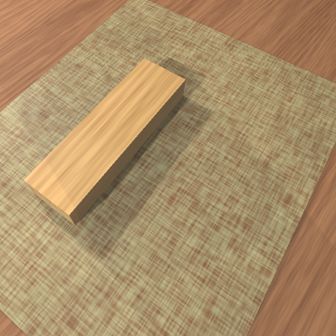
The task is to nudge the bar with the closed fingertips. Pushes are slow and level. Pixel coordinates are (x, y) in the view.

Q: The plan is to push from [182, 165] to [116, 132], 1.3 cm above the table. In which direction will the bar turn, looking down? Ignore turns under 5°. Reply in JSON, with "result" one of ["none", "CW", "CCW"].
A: {"result": "none"}
